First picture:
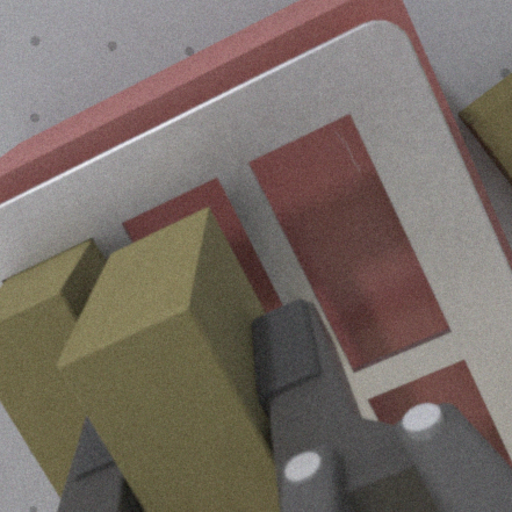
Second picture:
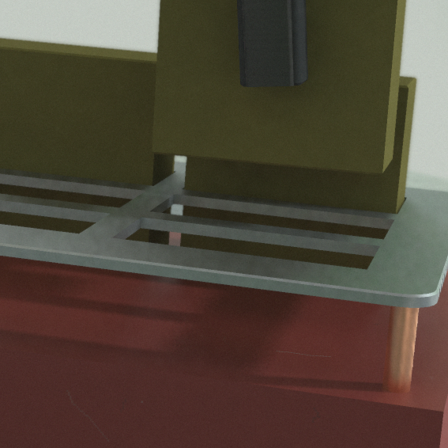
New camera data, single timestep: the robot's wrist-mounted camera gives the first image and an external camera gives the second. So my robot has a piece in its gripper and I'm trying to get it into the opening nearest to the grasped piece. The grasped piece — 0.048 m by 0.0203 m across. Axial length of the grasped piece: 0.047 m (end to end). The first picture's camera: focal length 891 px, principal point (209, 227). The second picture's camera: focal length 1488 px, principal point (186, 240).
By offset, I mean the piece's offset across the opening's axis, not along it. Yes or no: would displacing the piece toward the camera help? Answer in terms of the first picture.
Yes
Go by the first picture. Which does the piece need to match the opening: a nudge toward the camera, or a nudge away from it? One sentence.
It needs a nudge toward the camera.
